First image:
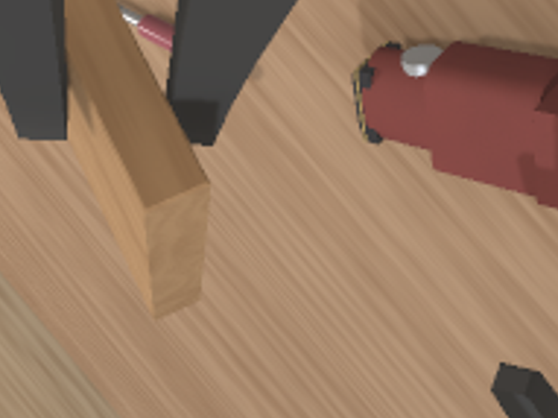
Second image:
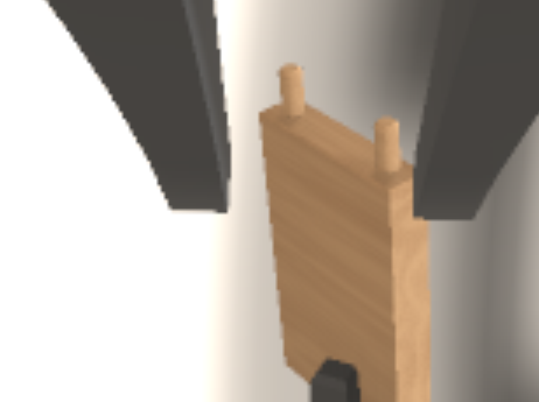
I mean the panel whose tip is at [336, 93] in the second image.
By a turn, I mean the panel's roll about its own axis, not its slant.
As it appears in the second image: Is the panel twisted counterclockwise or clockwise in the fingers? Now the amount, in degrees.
26° clockwise
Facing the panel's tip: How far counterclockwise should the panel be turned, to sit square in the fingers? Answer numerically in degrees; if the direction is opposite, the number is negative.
+26
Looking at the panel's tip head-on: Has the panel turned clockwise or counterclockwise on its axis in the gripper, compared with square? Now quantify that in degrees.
26° clockwise
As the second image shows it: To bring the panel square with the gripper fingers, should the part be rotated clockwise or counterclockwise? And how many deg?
26° counterclockwise
